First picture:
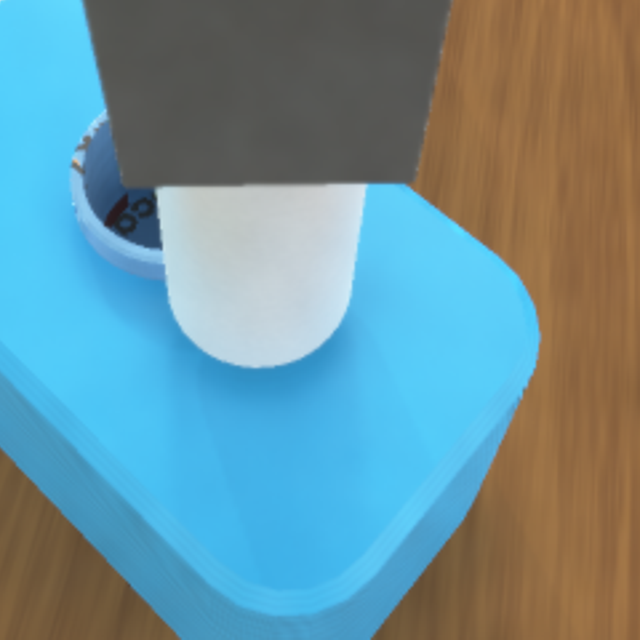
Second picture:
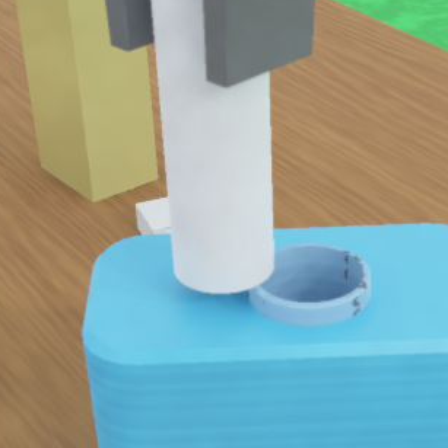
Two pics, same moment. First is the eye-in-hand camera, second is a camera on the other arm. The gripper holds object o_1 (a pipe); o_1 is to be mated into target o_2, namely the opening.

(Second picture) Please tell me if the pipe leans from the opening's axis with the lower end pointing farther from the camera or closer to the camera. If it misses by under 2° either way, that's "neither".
neither

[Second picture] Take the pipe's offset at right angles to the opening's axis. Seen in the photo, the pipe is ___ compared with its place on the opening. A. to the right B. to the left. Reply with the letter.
B

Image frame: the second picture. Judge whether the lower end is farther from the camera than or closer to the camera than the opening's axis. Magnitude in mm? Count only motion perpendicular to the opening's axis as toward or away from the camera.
Farther, 2.9 mm

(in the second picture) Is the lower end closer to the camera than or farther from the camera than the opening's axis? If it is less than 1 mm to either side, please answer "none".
Farther

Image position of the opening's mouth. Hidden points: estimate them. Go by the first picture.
[176, 167]

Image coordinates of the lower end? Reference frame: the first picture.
[260, 278]

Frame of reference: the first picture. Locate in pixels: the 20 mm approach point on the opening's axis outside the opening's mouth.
[165, 49]

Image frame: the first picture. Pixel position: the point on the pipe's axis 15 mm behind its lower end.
[261, 199]

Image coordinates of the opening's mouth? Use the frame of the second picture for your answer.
[309, 273]

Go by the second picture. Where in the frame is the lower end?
[224, 266]

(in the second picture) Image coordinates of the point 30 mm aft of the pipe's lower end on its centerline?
[215, 107]

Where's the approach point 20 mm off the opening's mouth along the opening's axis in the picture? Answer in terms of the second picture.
[309, 169]

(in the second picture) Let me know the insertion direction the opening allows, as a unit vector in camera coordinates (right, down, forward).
[0.03, 0.80, 0.59]

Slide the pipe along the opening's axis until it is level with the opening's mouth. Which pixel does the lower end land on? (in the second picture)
[224, 267]

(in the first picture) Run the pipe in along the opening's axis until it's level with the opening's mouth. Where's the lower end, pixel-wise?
[260, 279]
